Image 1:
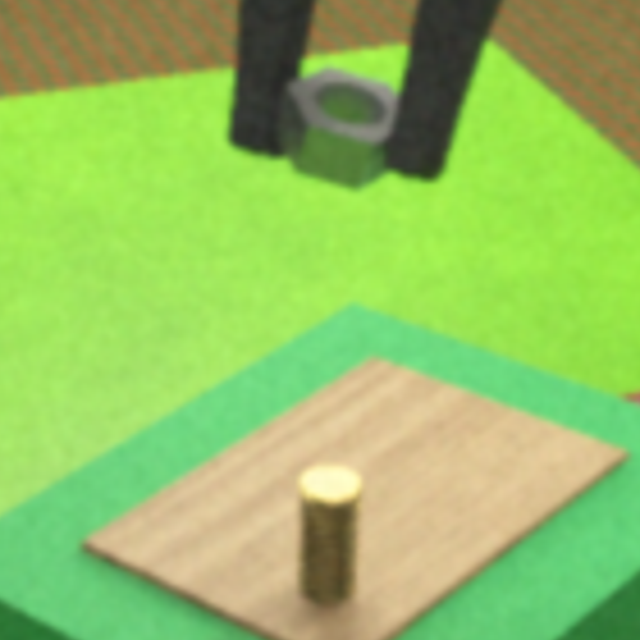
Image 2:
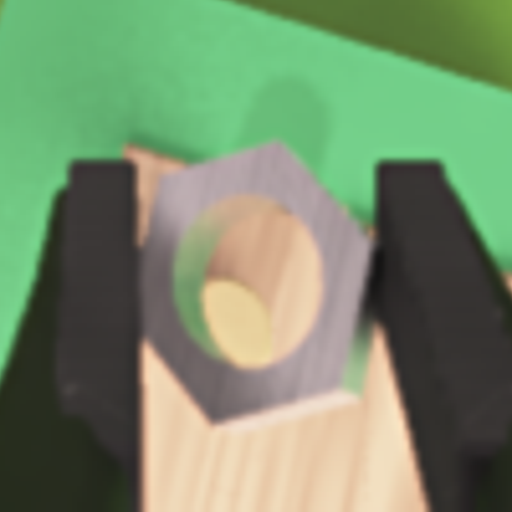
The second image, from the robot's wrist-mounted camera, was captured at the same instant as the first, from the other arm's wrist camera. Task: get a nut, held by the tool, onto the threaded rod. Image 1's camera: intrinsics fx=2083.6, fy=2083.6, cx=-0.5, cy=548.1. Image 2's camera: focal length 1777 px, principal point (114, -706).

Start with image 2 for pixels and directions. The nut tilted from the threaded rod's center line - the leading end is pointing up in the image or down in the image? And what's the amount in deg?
5 deg down
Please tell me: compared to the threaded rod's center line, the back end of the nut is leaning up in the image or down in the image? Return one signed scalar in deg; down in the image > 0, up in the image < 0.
-5
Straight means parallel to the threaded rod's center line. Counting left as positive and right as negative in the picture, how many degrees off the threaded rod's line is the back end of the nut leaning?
17°
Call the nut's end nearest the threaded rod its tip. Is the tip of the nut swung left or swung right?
It's swung right.
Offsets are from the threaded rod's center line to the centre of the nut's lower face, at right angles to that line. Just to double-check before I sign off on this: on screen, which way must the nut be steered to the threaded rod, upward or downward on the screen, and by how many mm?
Downward, 2.4 mm
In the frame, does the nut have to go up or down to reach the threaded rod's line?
It has to go down in the frame.
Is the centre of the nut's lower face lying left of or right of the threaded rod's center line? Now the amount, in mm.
0.6 mm right
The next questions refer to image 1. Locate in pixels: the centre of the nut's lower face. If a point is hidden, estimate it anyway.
(334, 153)
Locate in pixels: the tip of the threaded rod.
(330, 482)
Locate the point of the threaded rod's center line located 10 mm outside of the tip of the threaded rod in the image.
(332, 428)
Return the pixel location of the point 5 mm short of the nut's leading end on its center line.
(343, 124)
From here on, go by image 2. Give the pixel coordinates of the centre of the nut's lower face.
(273, 292)
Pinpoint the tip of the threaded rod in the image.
(225, 332)
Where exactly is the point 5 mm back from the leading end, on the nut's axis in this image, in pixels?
(257, 284)
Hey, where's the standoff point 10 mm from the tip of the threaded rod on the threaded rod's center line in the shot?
(230, 332)
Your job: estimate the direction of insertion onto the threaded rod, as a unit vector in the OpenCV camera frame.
[0.00, 0.51, 0.86]
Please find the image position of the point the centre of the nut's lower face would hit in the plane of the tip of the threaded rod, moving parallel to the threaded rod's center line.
(230, 305)
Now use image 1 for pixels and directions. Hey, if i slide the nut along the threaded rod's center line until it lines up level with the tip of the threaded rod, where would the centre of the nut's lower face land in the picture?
(322, 489)
